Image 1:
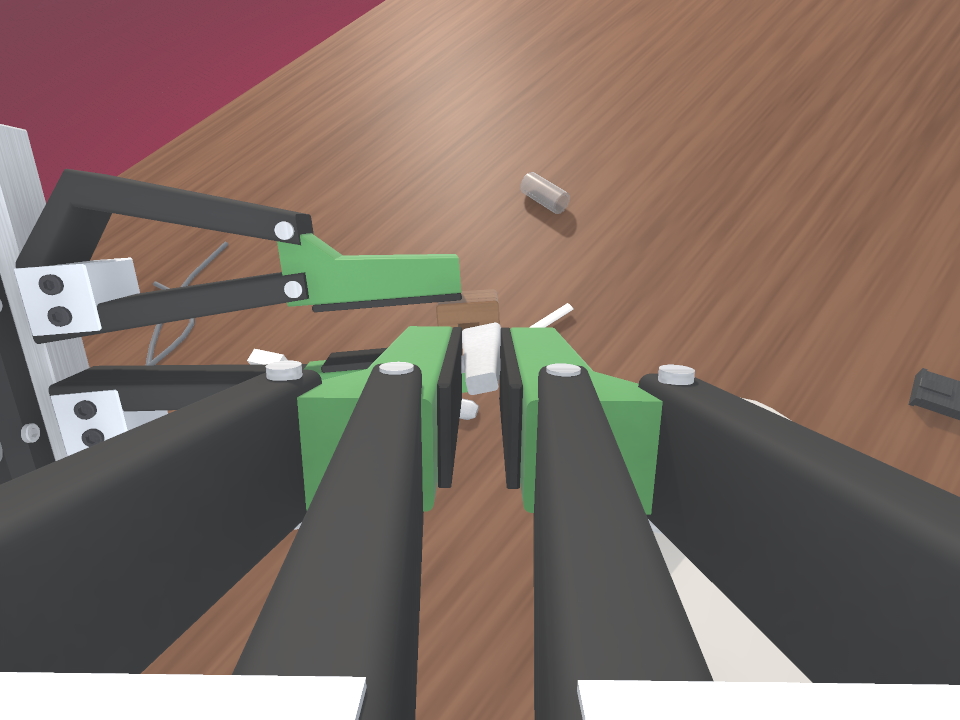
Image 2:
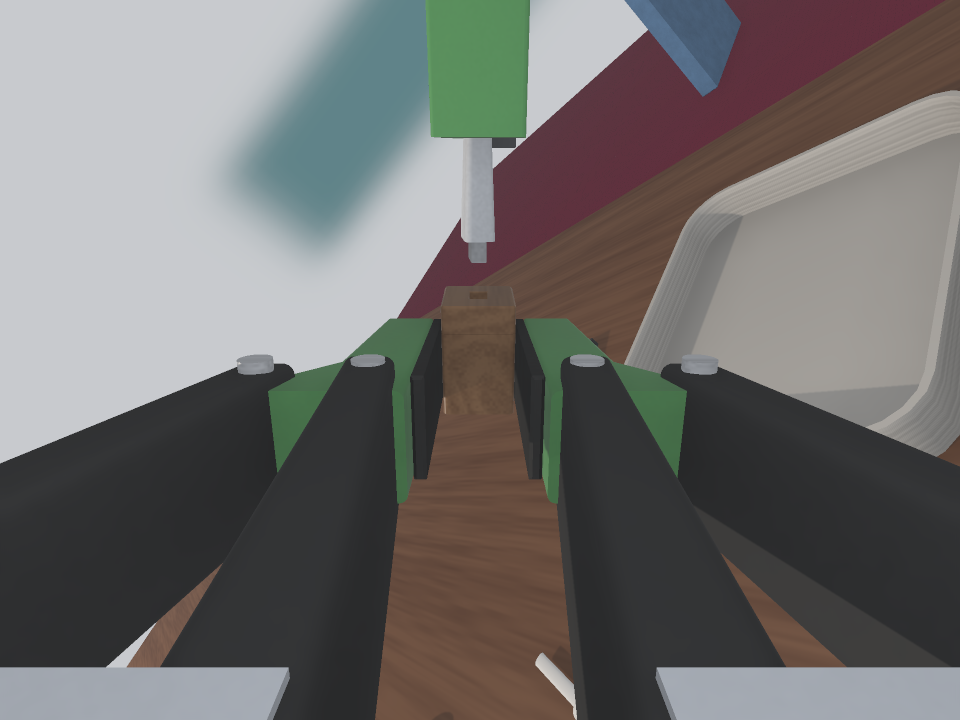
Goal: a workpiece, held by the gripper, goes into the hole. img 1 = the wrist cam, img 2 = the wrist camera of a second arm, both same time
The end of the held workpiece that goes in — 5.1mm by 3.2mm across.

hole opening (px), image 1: [469, 330]
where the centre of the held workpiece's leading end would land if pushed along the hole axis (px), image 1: [482, 328]
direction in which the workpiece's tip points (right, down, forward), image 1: [0.01, -0.26, 0.97]
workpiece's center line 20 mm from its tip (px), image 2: [477, 161]
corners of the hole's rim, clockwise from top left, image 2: [469, 291], [487, 291], [487, 299], [469, 299]

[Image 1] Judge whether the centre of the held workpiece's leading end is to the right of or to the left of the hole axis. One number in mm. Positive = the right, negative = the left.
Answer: 3.7

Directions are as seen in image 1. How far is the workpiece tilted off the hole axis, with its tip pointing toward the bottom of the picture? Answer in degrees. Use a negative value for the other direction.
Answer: 0.0
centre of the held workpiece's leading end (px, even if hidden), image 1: [482, 333]
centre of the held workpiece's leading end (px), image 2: [477, 260]
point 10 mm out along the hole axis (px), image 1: [467, 338]
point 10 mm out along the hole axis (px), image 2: [478, 248]
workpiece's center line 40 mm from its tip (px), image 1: [482, 378]
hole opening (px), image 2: [478, 295]

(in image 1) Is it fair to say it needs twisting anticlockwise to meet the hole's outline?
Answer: No

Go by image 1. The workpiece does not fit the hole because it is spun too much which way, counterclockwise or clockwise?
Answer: counterclockwise

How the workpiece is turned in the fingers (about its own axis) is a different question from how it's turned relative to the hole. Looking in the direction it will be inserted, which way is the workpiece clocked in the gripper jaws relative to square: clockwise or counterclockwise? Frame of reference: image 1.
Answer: Counterclockwise
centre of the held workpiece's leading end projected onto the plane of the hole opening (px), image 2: [477, 290]
